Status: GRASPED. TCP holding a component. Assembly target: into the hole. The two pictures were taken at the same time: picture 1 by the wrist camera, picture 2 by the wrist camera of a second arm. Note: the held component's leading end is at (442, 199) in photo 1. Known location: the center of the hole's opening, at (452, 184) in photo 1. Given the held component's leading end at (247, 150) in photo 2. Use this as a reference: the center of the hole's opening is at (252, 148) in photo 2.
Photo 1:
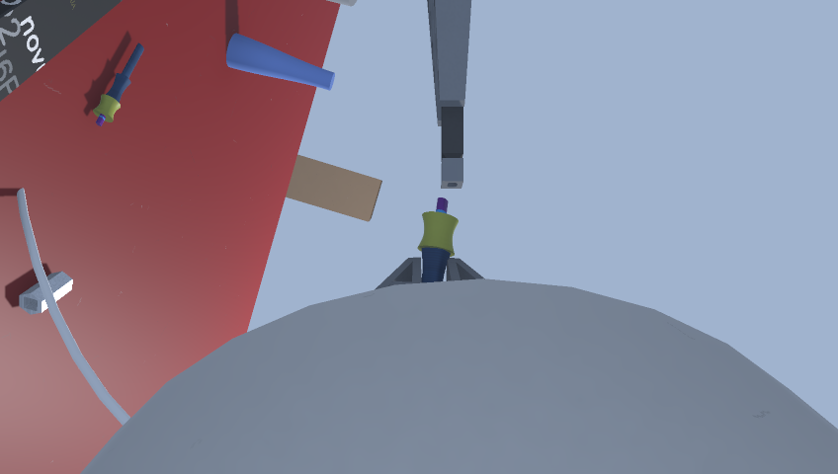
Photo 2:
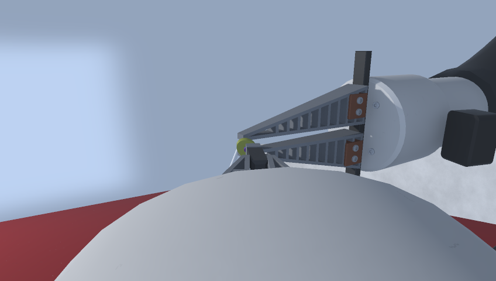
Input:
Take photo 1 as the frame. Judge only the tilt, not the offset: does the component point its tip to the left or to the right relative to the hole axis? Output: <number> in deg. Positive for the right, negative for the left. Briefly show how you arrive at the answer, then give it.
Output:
Tip at (442, 199)
20 mm back along its center line: (433, 270)
If it were straight, that would be at (442, 272)
The difference has a component of 9.1 px to the left
At about 3.75 px/mm, that's 9.1 / 3.75 = 2.4 mm
Its back end leans asin(2.4 / 20) = 7° that way, so its tip points to the right
=> +7
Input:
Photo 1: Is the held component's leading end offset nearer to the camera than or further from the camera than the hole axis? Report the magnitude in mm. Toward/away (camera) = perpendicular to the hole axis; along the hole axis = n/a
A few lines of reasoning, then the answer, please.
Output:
Photo 1: tip at (442, 199), hole at (452, 184)
Photo 2: tip at (247, 150), hole at (252, 148)
Let g be the gap along the axis, d the offset away from photo 1's camera, and s the offset to the right in photo 1
s ≈ -2.5 mm
In photo 1 it looks 4.0 mm out along the axis: 0.96 g + 0.28 d = 4.0
In photo 2 it looks -2.9 mm across the axis (right is positive): -0.91 d + 0.41 s = -2.9
Solving: g = 3.6 mm, d = 2.1 mm
=> 2.1 mm further
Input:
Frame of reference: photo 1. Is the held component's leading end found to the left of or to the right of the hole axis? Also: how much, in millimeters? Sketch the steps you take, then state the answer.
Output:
Tip at (442, 199), hole at (452, 184)
Gap along the axis ≈ 3.6 mm
Pushed straight in, it lands at (442, 187)
Its miss has a component of 9.1 px to the left
Scale that way ≈ 3.66 px/mm
Offset = 9.1 / 3.66 = 2.5 mm
=> 2.5 mm left
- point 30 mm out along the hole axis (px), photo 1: (452, 295)
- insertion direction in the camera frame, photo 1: [0.01, -0.98, 0.19]
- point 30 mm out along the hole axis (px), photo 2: (247, 134)
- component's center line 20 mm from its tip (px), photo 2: (246, 145)
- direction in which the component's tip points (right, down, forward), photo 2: [0.04, 0.14, -0.99]
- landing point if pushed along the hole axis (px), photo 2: (248, 152)
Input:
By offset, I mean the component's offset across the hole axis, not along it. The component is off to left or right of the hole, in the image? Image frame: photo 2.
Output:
Left
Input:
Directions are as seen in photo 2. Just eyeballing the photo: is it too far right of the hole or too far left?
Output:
It's too far left.
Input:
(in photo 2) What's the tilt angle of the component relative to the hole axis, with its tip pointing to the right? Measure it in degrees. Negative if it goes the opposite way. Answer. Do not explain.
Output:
-1
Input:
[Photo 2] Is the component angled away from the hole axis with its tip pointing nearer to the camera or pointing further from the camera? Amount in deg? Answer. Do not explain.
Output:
8° nearer
